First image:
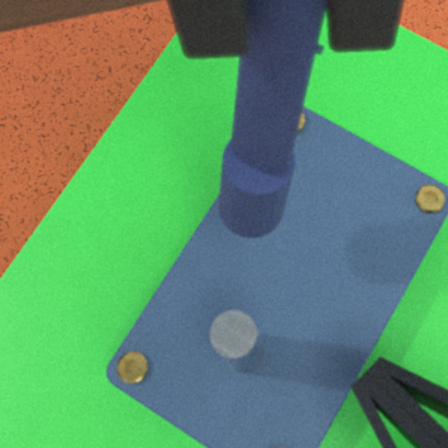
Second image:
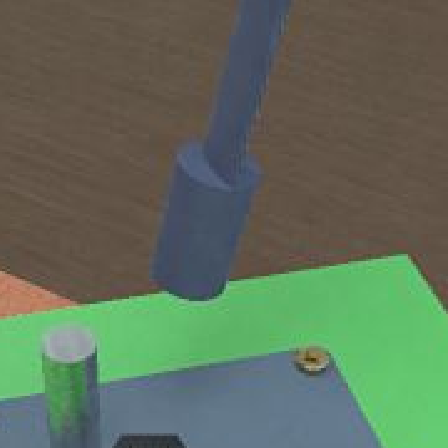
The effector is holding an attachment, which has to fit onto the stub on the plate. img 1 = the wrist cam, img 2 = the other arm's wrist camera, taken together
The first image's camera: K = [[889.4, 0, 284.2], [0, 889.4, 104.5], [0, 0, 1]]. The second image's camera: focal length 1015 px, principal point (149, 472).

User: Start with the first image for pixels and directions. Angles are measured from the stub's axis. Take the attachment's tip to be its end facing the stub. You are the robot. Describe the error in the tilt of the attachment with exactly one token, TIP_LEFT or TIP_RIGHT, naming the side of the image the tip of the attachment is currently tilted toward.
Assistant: TIP_LEFT
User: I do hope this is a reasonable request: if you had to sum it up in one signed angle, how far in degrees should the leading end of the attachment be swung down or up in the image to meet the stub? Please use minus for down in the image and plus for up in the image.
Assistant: +8°
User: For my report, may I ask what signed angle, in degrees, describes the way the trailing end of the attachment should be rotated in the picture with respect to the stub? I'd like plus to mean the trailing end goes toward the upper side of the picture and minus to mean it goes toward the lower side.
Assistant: -8°
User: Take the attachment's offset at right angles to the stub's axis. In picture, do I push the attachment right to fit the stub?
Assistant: No
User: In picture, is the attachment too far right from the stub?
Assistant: Yes
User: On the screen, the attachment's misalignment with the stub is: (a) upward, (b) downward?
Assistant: (a) upward
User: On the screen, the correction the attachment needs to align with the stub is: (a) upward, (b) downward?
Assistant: (b) downward
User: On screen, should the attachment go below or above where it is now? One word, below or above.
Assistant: below
